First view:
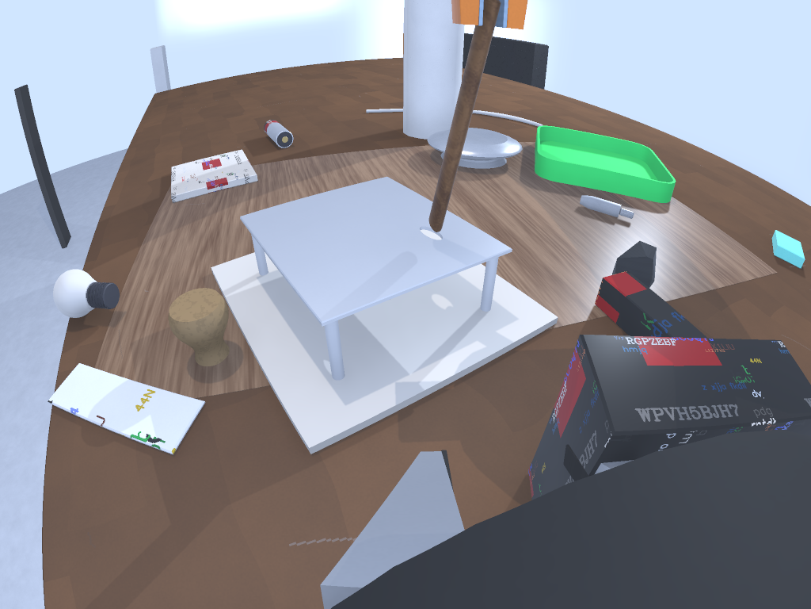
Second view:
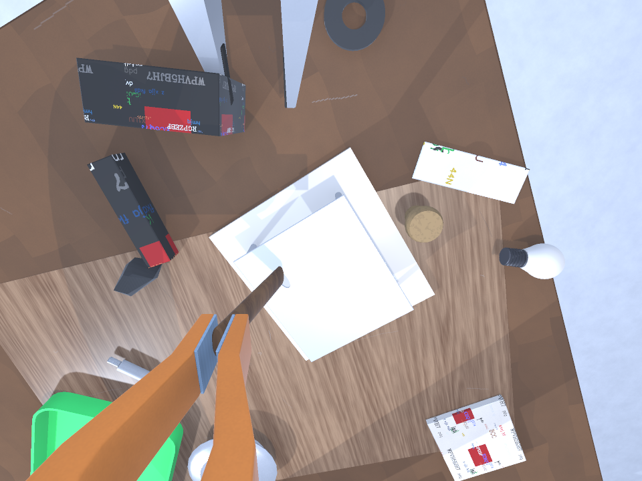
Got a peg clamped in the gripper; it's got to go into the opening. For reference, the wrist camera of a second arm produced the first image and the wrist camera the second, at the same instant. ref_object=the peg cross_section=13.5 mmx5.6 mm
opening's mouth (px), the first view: (430, 232)
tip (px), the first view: (435, 223)
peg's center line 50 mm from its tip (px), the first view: (463, 111)
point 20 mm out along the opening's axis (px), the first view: (432, 190)
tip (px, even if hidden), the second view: (280, 275)
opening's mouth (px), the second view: (283, 279)
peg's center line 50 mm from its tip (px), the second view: (254, 303)
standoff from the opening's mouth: 8.3 mm
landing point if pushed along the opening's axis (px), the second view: (281, 270)
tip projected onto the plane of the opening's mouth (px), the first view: (434, 241)
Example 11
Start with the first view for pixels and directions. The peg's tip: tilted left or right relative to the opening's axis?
left
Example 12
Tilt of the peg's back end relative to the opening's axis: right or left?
right
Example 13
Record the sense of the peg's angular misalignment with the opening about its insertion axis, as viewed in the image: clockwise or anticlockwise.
clockwise
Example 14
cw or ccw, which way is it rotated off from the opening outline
cw
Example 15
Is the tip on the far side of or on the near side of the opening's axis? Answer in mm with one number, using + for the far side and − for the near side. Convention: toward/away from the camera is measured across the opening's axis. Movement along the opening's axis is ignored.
-7.2
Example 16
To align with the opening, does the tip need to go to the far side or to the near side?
far side
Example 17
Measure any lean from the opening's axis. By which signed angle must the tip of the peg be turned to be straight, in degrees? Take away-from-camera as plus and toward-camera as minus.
-8.4°
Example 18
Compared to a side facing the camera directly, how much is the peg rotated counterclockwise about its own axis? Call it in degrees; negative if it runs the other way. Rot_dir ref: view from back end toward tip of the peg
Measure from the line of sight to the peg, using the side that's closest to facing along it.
12.5
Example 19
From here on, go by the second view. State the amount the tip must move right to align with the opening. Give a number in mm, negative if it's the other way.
2.7
